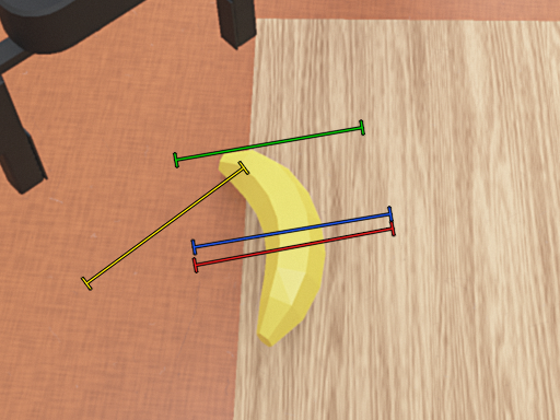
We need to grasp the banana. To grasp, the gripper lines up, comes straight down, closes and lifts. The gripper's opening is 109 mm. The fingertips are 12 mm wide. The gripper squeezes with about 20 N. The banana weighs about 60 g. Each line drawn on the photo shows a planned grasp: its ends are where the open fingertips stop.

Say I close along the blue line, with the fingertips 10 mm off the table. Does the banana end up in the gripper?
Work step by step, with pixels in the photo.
Open fingertips: [194, 247] and [390, 213]
Way in: clear.
The fingers overlap it by 17 mm from their tips.
Width at the pads: 32 mm
Once gripped, the pads press on it about 5° from head-on.
Weight: about 60 g
Center of mass: [281, 231], 7 mm horizontally from the middle of where it's gripped
The pads can hold that.
Answer: Yes.
